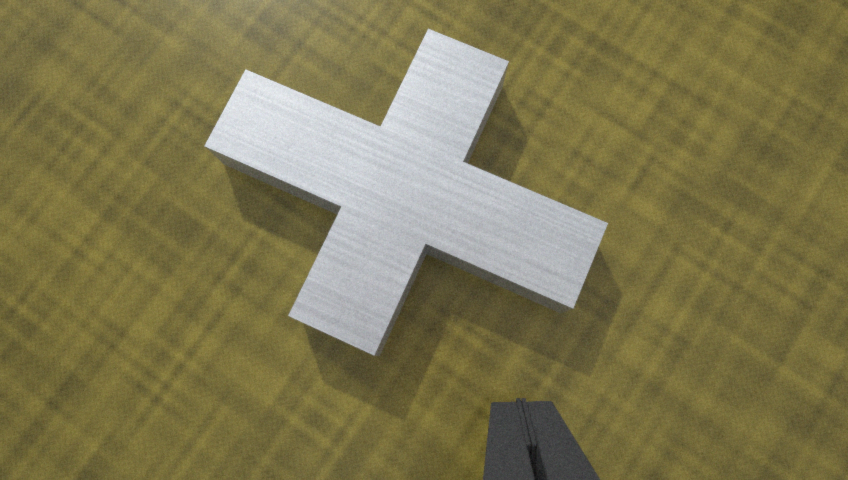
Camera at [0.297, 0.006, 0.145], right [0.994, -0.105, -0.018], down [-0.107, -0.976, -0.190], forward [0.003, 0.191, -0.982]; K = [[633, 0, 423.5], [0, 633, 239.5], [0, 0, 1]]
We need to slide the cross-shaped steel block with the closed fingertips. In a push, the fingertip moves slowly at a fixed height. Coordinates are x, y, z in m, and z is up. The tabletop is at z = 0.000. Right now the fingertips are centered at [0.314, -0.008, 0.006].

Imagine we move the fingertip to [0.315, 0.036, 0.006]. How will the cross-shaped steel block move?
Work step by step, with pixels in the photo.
The push goes from [519, 422] to [497, 219].
In the photo, it goes mostly up.
The center of mass is at [404, 192].
The push's line passes right of the center of mass.
Pushing up, right of the center of mass, turns it counterclockwise.
Answer: It slides, and turns counterclockwise by about 25° (seen from above).

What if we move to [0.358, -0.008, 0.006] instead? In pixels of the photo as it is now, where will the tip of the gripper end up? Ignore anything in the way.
[728, 401]
